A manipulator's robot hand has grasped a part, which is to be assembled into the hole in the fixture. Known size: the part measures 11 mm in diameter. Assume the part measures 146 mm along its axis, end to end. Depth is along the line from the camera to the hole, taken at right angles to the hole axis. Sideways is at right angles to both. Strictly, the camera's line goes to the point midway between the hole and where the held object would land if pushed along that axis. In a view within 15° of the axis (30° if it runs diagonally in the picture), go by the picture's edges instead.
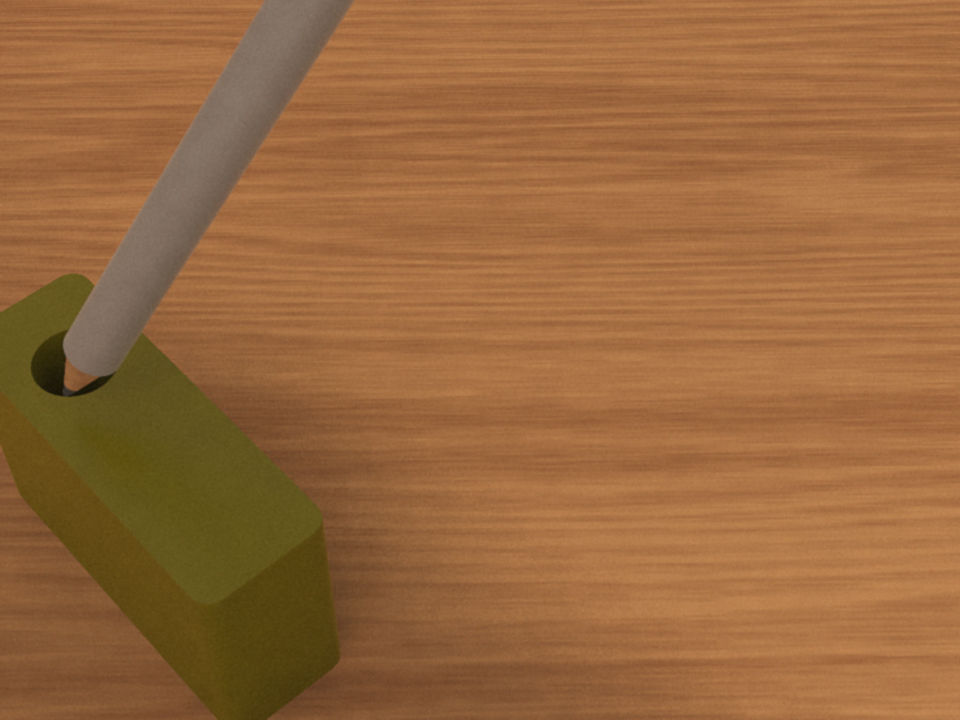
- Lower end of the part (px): (66, 393)
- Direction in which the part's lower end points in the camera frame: [-0.50, 0.56, 0.66]
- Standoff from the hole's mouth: 0.49 cm
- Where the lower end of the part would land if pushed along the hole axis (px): (71, 409)

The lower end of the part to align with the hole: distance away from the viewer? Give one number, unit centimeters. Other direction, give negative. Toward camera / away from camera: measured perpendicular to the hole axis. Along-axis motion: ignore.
1.11

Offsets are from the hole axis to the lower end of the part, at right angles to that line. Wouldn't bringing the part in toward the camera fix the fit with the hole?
No

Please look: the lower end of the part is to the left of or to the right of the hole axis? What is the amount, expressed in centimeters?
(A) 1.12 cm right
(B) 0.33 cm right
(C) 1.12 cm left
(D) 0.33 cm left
D

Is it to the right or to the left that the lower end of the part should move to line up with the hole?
Right
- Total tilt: 30°
